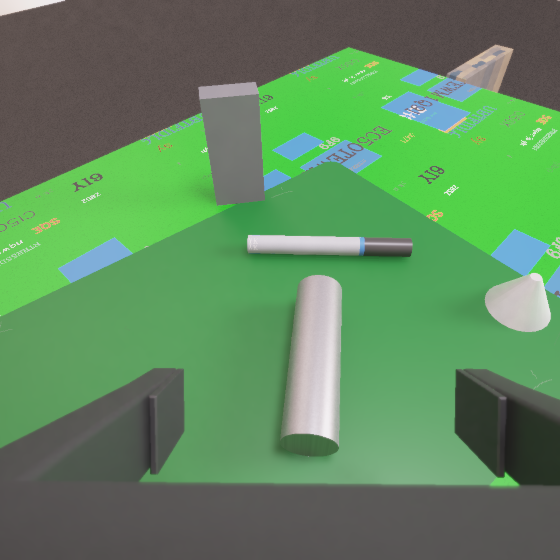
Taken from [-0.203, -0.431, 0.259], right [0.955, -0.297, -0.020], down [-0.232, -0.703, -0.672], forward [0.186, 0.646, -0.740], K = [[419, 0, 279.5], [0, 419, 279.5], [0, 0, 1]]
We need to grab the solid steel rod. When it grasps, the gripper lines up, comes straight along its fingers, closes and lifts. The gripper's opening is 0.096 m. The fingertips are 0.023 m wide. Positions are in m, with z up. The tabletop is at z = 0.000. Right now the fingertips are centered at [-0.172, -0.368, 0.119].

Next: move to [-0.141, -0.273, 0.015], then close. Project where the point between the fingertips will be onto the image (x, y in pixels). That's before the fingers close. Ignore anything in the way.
[305, 334]

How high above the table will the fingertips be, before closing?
0.015 m

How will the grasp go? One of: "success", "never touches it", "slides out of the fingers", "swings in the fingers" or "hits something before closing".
success

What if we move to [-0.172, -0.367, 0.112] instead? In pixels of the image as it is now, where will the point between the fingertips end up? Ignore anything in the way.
[316, 406]

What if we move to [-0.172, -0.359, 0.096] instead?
[307, 405]

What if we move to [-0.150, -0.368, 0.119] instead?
[375, 383]

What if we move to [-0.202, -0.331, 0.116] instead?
[217, 343]
